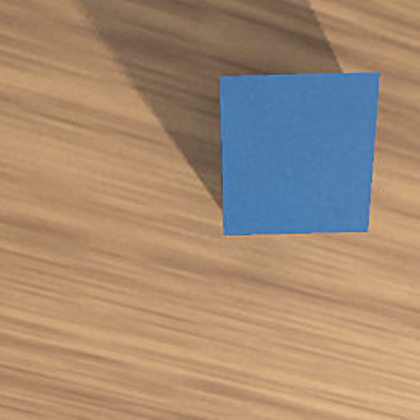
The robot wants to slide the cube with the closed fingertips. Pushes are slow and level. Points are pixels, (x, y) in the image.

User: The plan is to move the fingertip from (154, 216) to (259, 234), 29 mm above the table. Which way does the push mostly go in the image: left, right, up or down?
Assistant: right

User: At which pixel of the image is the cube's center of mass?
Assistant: (288, 152)

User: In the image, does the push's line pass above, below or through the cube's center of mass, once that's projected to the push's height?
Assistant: Below it

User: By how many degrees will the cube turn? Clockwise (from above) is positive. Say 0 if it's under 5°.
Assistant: -29
